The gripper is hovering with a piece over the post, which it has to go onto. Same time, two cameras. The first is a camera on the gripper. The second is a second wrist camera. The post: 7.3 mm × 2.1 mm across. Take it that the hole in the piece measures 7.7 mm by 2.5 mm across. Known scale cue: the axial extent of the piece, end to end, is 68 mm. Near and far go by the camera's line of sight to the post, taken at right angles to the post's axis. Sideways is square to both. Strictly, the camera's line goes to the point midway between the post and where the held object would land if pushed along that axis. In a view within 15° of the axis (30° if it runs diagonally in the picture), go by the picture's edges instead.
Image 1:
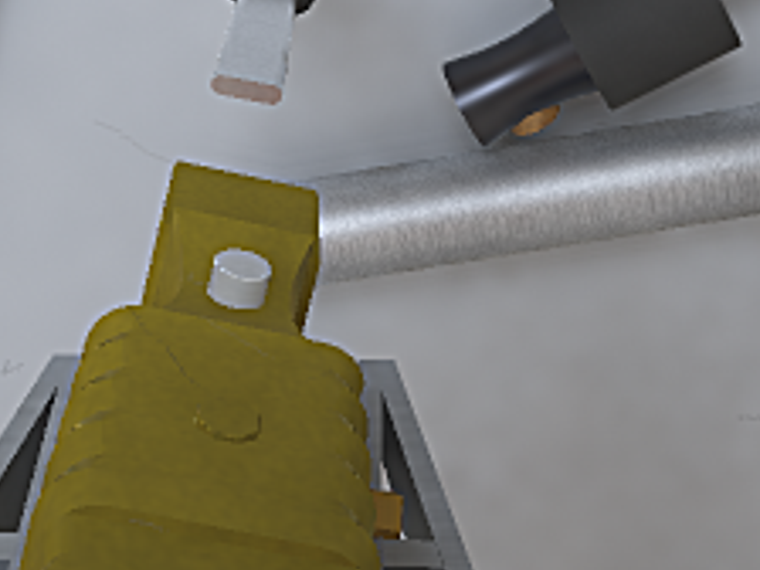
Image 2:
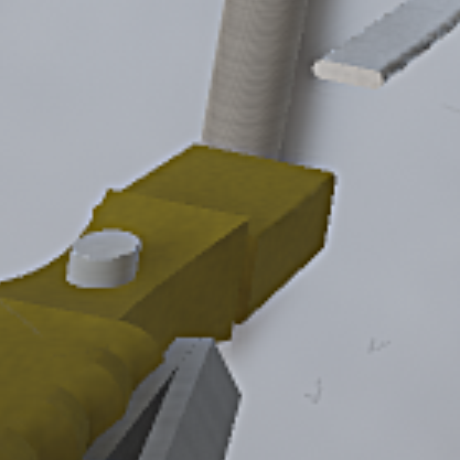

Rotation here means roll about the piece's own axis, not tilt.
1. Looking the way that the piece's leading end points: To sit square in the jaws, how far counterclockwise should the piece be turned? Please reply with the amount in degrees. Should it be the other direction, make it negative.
+13

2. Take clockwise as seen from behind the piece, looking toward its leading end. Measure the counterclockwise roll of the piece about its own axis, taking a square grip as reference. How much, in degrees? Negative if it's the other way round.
-13
